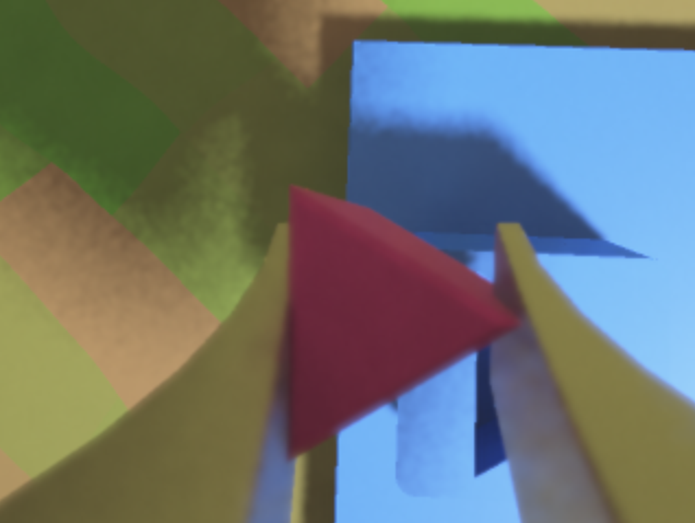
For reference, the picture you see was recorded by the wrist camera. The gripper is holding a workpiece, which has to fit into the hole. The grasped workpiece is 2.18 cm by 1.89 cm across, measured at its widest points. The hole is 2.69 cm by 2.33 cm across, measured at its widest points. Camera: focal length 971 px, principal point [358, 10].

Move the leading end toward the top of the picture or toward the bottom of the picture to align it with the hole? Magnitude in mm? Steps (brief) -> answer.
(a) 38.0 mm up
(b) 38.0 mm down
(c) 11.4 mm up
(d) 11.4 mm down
Leading end at [416, 292], hole at [533, 376]
Gap along the axis ≈ 4.7 mm
Pushed straight in, it lands at [416, 288]
Its miss has a component of 86.8 px toward the top of the picture
Scale that way ≈ 7.63 px/mm
Offset = 86.8 / 7.63 = 11.4 mm
Final answer: d
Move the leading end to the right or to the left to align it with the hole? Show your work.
Leading end at [416, 292], hole at [533, 376]
Gap along the axis ≈ 4.7 mm
Pushed straight in, it lands at [416, 288]
Its miss has a component of 114.9 px to the left
Scale that way ≈ 7.37 px/mm
Offset = 114.9 / 7.37 = 15.6 mm
Final answer: right
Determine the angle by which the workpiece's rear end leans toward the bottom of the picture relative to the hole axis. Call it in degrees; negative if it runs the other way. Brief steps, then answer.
Leading end at [416, 292]
50 mm back along its center line: [368, 319]
If it were straight, that would be at [416, 369]
The difference has a component of 49.1 px toward the top of the picture
At about 12.57 px/mm, that's 49.1 / 12.57 = 3.9 mm
Its rear end leans asin(3.9 / 50) = 4° that way, so its leading end points toward the bottom of the picture
Final answer: -4
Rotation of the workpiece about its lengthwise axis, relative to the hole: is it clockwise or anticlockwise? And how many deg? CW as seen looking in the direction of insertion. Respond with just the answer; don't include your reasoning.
anticlockwise, 2°
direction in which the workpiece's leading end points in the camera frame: [0.14, 0.23, 0.96]
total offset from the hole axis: 19.3 mm
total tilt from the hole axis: 6°
